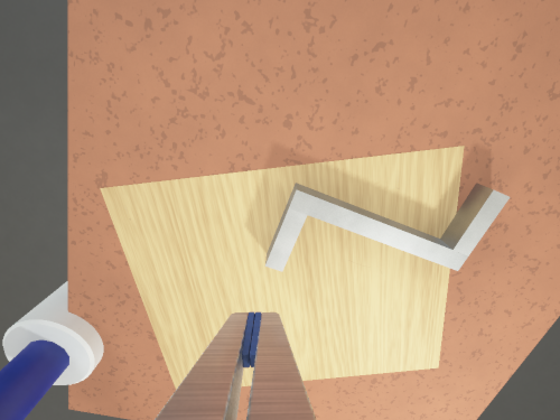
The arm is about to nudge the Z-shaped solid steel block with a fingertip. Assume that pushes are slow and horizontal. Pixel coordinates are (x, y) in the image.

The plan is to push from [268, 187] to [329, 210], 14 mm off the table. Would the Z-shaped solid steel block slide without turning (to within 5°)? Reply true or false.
true
